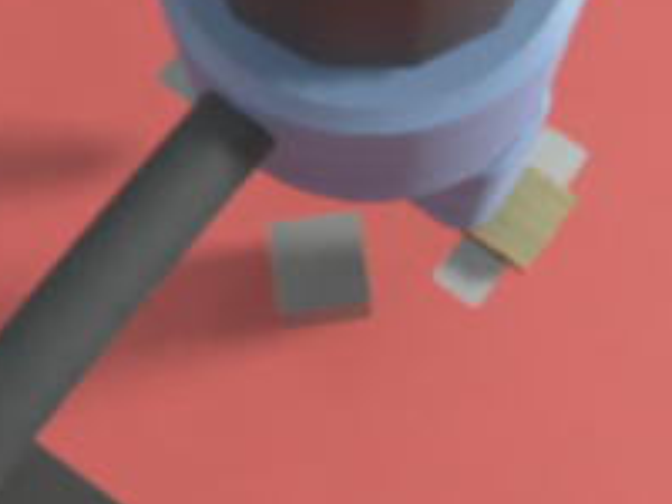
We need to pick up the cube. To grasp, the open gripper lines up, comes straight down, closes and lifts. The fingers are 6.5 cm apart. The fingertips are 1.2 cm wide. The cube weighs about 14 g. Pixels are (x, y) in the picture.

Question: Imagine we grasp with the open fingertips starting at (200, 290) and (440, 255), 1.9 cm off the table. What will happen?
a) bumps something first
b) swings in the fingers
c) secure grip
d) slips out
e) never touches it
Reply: c
